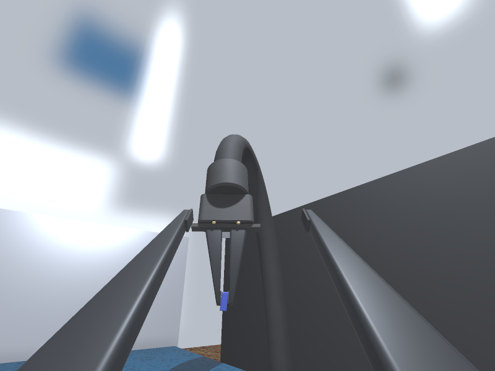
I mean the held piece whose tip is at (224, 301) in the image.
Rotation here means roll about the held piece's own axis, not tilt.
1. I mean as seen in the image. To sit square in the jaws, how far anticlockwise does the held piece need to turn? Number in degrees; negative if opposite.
+6
